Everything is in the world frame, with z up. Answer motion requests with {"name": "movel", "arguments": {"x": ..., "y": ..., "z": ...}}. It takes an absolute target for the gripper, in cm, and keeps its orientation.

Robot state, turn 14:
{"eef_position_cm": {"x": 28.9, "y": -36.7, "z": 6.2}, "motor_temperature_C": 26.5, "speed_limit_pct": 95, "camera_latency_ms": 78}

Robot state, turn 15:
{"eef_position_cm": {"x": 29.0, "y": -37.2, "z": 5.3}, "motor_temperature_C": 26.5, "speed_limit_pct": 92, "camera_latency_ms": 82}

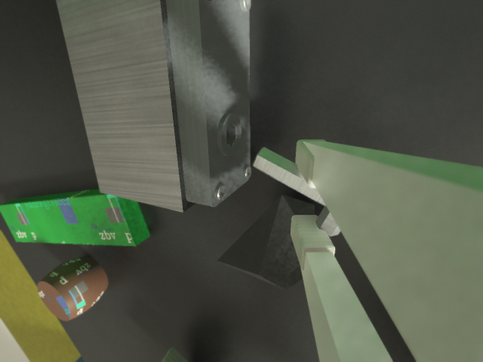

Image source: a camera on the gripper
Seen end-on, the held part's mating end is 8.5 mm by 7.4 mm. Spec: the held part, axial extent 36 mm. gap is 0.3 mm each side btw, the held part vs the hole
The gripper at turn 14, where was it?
{"x": 28.9, "y": -36.7, "z": 6.2}

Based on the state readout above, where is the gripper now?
{"x": 29.0, "y": -37.2, "z": 5.3}
